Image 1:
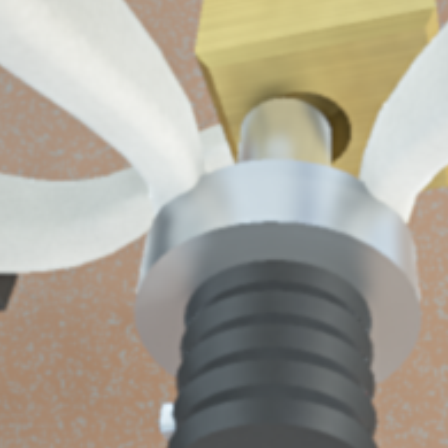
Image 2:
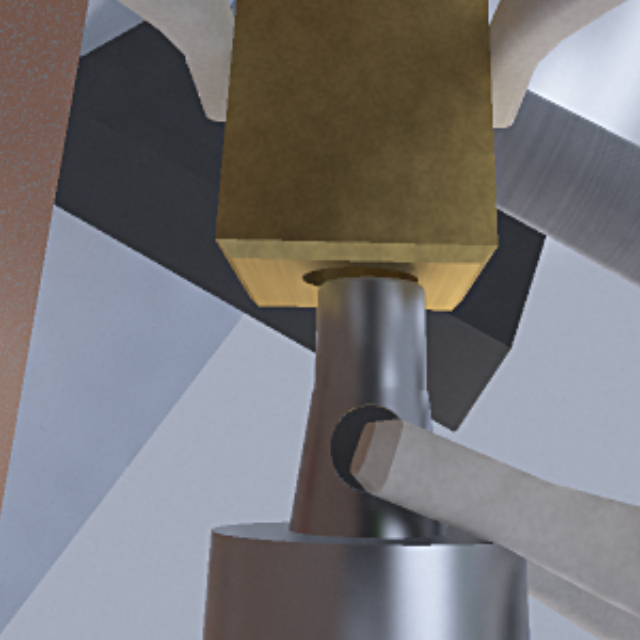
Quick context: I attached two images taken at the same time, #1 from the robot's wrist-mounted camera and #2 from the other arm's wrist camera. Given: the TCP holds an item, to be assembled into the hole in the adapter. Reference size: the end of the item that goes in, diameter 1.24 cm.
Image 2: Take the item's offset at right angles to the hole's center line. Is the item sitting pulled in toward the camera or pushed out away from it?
Pulled in toward the camera, 2.1 mm.
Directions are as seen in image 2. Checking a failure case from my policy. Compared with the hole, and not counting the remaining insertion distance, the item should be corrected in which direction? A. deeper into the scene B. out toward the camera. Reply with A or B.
A
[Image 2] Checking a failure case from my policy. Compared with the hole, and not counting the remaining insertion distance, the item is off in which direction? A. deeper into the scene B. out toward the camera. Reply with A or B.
B
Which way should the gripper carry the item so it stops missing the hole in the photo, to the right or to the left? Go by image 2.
It should carry it to the left.
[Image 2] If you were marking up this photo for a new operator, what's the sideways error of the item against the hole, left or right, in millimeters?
Right, 1.4 mm
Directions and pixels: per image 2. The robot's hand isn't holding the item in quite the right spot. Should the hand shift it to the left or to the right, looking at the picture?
It should shift it to the left.
